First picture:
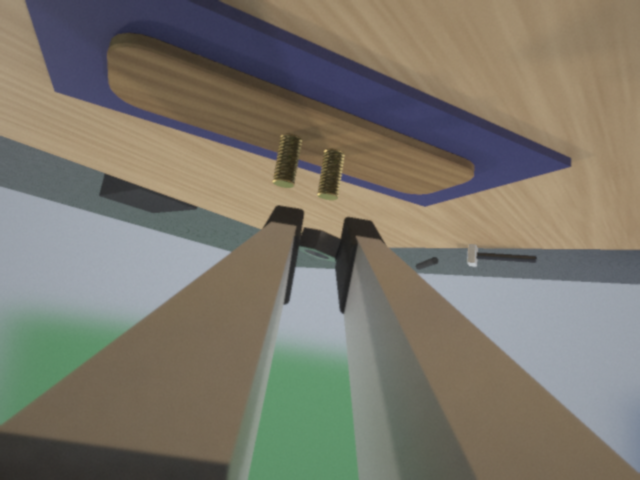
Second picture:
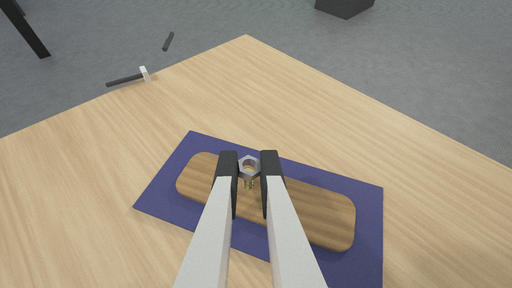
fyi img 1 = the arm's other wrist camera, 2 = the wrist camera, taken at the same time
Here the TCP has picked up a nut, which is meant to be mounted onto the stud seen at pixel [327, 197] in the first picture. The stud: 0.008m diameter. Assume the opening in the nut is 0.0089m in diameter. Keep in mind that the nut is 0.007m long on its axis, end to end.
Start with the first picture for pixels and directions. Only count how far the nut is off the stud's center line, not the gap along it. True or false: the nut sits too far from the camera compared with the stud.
False

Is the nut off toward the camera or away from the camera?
toward the camera

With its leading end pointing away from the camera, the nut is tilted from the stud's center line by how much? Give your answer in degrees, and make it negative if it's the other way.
+0.6

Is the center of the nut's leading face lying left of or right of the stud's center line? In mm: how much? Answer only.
0.6 mm right

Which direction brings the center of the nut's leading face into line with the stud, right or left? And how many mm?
0.6 mm left

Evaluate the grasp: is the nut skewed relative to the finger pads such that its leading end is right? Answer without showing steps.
yes

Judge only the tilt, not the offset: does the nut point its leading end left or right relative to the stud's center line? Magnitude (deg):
10.6° right

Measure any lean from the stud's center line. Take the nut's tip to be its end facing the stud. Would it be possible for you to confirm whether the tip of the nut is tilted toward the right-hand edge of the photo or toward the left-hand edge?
It is tilted toward the right-hand edge.
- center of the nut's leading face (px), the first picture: (323, 235)
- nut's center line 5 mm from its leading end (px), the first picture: (318, 249)
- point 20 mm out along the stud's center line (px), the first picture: (319, 251)
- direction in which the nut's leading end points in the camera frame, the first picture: [0.33, -0.92, 0.19]
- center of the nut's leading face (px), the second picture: (247, 171)
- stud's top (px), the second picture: (248, 172)
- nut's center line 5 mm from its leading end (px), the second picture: (249, 166)
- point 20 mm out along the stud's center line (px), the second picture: (247, 155)
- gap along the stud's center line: 15.9 mm
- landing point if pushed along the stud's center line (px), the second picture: (248, 184)
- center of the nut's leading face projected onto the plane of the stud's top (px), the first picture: (330, 189)
